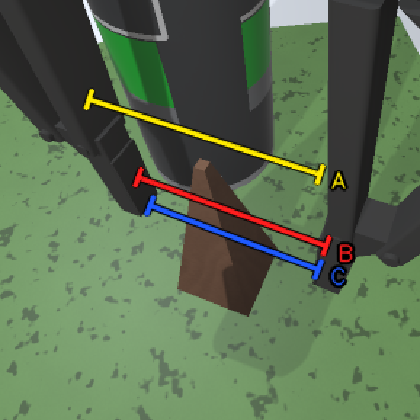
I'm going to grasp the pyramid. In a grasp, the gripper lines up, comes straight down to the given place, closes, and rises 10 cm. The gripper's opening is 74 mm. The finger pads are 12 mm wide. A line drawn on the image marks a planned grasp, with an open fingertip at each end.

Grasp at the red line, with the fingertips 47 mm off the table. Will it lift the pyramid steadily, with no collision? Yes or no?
Yes
